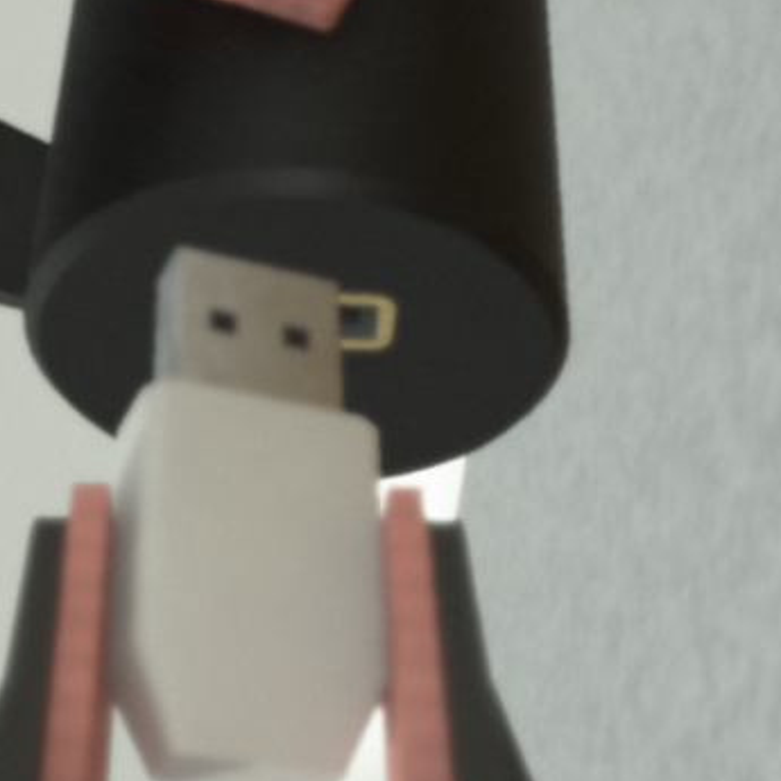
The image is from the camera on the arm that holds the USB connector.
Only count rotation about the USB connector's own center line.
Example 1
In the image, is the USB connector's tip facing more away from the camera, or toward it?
away
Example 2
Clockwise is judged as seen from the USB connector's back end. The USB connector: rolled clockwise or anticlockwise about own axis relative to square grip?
clockwise
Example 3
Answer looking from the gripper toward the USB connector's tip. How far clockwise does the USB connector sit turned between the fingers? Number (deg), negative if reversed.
20
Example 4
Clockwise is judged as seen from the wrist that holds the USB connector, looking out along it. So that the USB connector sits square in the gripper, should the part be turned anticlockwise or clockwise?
anticlockwise
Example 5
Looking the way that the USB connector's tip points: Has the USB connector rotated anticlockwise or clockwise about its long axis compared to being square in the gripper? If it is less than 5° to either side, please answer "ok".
clockwise
